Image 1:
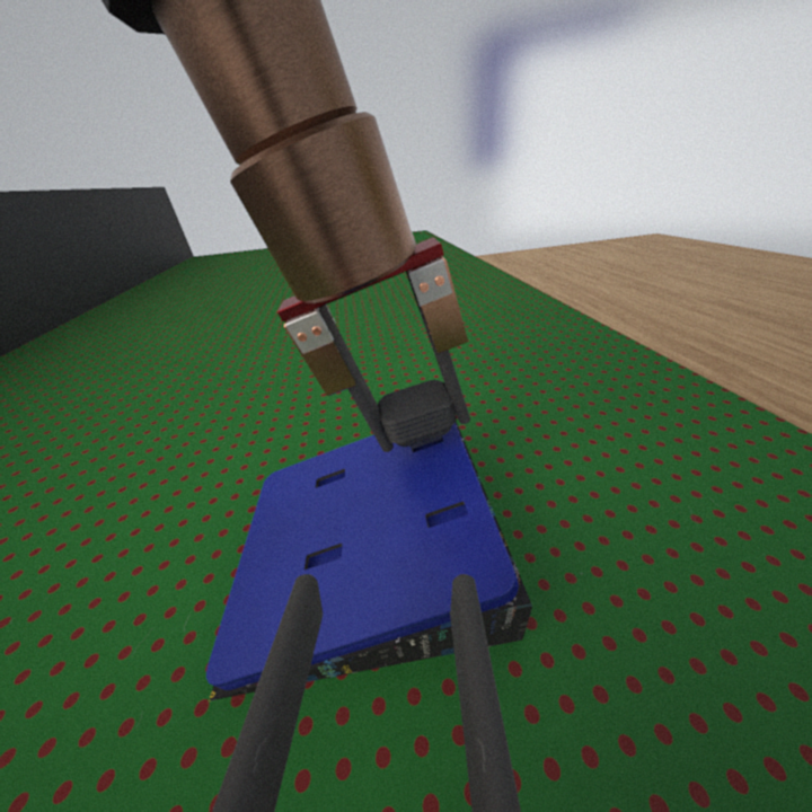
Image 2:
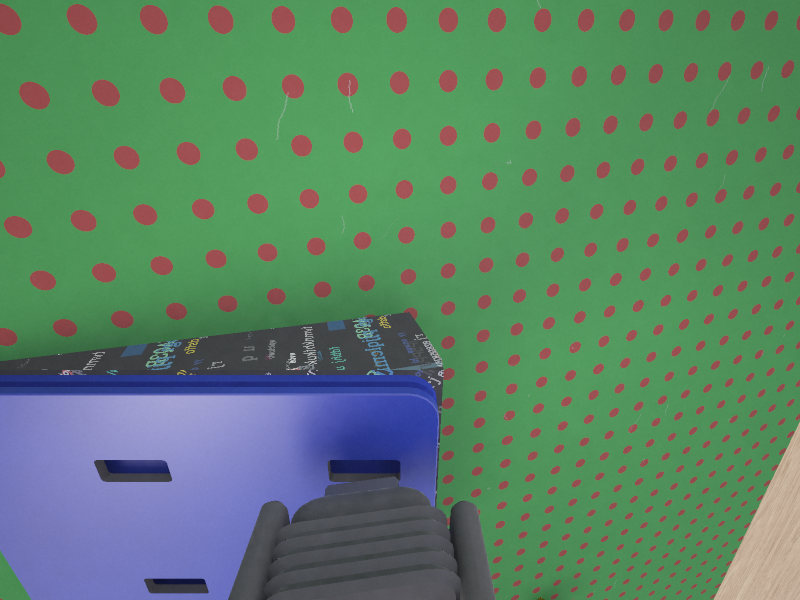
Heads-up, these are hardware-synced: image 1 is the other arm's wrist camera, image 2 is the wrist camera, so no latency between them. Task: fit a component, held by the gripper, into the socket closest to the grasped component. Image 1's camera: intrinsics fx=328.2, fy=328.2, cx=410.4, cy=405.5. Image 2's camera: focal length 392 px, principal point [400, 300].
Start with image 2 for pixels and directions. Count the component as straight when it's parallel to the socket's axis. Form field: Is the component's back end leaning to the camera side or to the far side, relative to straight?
The back end leans 2° to the far side.
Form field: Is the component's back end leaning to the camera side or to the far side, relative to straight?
The back end leans 2° to the far side.
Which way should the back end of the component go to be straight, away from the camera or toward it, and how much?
Toward the camera, 2 degrees.
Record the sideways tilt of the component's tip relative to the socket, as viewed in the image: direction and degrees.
Left, 6°
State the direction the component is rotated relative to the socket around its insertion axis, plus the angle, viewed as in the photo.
counterclockwise, 4°
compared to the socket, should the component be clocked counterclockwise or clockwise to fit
clockwise
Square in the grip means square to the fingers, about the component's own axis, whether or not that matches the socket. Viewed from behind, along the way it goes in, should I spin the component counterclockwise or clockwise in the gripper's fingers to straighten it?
clockwise
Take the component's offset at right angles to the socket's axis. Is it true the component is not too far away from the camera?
No
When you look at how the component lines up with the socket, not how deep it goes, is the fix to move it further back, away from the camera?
No
